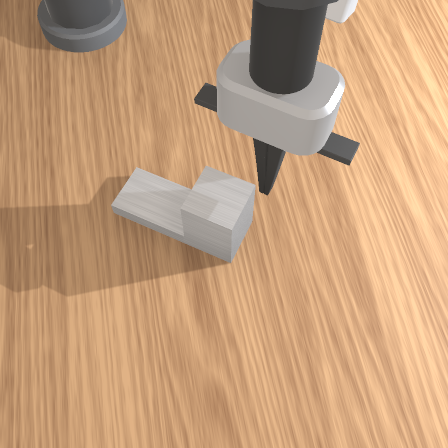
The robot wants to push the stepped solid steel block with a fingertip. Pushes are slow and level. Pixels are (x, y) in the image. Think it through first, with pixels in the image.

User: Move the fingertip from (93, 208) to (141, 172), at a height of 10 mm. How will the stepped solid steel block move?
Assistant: Center of mass: (202, 212)
Looking along the push, its line passes 72 mm left of the center of mass.
Pushing on the left turns it clockwise.
Answer: It slides, and turns clockwise by about 15° (seen from above).
